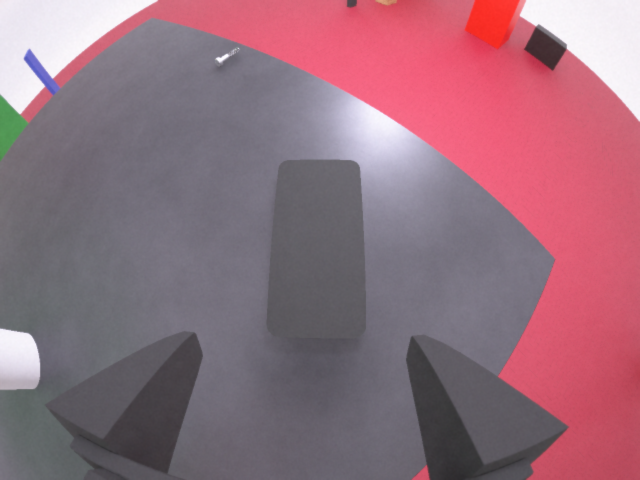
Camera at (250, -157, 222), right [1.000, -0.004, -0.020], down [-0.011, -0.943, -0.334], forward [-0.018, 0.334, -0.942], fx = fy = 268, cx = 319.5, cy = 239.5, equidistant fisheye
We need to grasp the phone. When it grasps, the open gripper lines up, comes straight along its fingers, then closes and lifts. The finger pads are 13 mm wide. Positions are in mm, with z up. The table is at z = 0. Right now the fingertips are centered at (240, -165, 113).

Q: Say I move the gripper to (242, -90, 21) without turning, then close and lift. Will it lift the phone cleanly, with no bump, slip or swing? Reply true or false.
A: false

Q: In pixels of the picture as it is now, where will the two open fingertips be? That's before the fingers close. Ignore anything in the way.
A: (260, 245) and (369, 244)

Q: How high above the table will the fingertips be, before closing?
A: 21 mm
